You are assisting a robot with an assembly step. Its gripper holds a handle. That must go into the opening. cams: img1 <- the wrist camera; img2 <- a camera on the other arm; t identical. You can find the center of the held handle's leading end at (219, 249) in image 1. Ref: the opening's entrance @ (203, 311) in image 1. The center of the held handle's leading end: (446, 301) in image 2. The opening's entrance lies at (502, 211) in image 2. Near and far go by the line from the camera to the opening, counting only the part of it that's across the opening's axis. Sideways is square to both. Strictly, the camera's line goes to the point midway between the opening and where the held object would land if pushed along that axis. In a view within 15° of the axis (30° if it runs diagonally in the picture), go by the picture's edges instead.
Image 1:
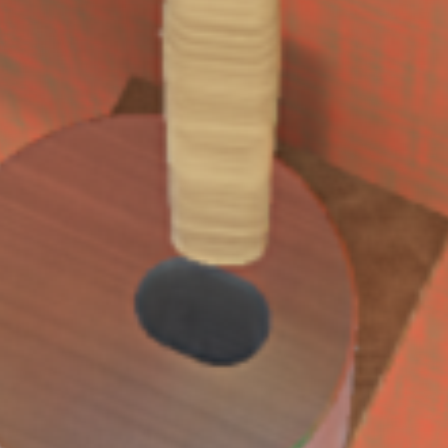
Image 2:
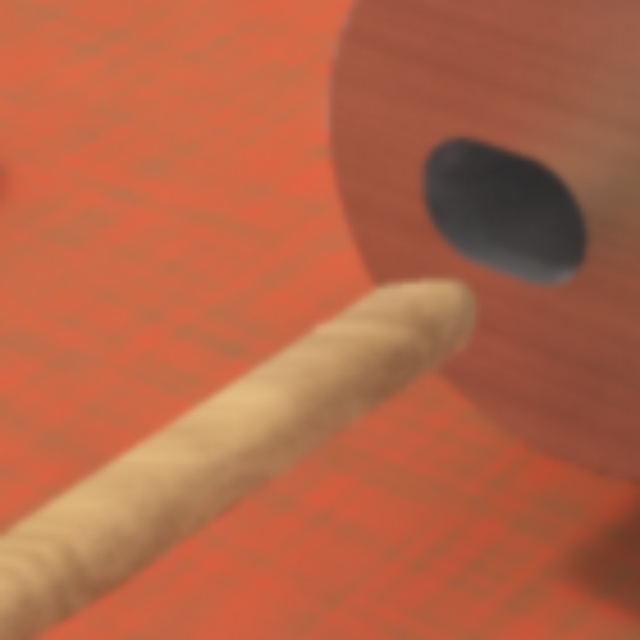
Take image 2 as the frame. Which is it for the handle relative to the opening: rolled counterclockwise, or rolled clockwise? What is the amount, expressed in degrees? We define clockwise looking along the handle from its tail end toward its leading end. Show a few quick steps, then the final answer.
Across its leading end, its midline runs from (439, 281) to (453, 321)
Matched to the opening, that would run from (446, 282) to (447, 319)
So it's rolled about 22° counterclockwise
So: 22° counterclockwise
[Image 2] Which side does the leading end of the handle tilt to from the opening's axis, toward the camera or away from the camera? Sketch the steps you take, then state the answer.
Leading end at (446, 301)
50 mm back along its center line: (59, 561)
If it were straight, that would be at (78, 563)
The difference has a component of 15.6 px away from the camera
At about 6.95 px/mm, that's 15.6 / 6.95 = 2.2 mm
Its tail end leans asin(2.2 / 50) = 3° that way, so its leading end points toward the camera
So: toward
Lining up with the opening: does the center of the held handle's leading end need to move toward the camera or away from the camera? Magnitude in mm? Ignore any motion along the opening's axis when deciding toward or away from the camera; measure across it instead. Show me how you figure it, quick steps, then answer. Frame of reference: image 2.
Image 2: leading end at (446, 301), opening at (502, 211)
Image 1: leading end at (219, 249), opening at (203, 311)
Let g be the gap along the axis, d the offset away from image 2's camera, and s the offset downward in image 2
s ≈ 3.8 mm
In image 2 it looks 8.9 mm out along the axis: 0.7 g + 0.71 d - 0.01 s = 8.9
In image 1 it looks 3.1 mm across the axis (right is positive): 0.98 d - 0.22 s = 3.1
Solving: g = 8.7 mm, d = 4.0 mm
So: 4.0 mm toward
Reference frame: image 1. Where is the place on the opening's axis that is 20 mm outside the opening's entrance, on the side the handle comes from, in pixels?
(194, 246)
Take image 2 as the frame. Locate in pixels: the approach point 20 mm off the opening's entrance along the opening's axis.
(371, 302)
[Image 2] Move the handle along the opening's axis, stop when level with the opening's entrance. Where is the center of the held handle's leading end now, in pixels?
(501, 262)
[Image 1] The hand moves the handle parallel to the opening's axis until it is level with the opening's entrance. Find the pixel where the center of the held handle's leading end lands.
(221, 277)
